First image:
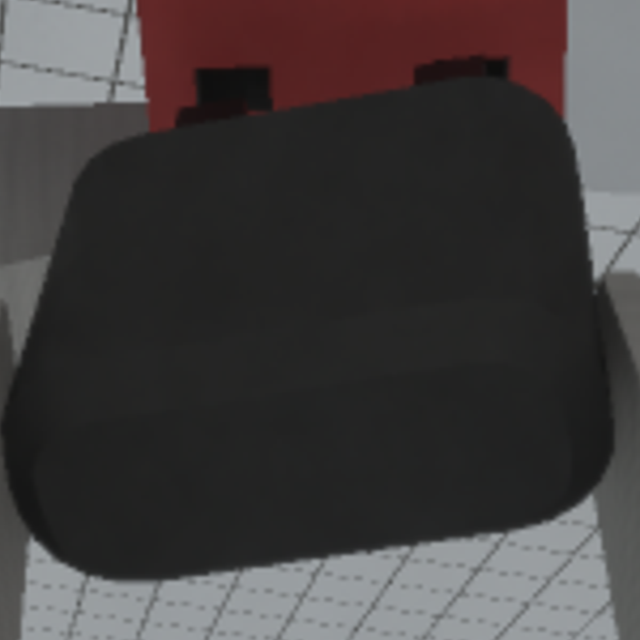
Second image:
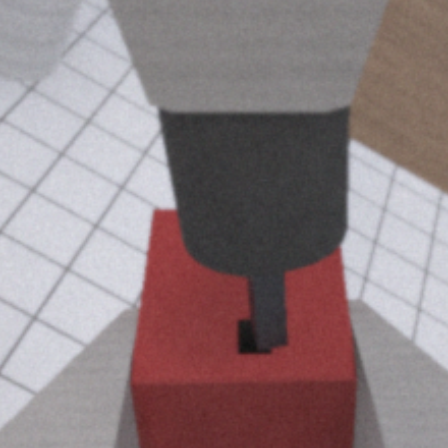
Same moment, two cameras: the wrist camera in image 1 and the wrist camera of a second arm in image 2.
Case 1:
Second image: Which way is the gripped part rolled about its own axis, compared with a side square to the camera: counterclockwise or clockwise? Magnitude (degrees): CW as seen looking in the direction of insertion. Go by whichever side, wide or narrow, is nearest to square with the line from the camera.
counterclockwise, 7°
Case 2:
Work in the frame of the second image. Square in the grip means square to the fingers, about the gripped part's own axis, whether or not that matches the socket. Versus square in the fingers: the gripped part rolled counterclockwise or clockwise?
counterclockwise
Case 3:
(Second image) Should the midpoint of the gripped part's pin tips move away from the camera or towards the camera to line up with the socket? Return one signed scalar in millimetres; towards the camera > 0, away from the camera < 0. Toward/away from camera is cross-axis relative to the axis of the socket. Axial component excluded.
-1.7
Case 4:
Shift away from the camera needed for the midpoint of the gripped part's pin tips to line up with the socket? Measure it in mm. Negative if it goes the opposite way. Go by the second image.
1.7
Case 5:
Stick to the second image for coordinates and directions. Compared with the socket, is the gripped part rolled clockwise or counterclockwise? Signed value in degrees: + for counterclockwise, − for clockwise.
10
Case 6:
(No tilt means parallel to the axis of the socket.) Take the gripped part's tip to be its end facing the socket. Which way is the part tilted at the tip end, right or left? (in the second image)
Right
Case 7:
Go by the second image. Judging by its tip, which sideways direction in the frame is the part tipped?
Right
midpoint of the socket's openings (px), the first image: (352, 85)
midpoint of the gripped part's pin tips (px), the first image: (334, 98)
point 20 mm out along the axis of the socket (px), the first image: (355, 199)
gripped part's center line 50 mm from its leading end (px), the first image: (305, 428)
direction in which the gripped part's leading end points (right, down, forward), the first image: [0.04, -0.51, 0.86]
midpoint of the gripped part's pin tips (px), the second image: (254, 279)
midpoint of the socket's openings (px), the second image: (254, 284)
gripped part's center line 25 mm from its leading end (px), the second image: (243, 133)
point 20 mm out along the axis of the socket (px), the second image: (250, 168)
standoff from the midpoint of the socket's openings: 2.3 mm
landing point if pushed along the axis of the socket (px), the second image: (254, 291)
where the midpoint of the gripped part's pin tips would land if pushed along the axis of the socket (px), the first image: (333, 86)
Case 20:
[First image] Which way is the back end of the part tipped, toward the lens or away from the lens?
Toward the lens
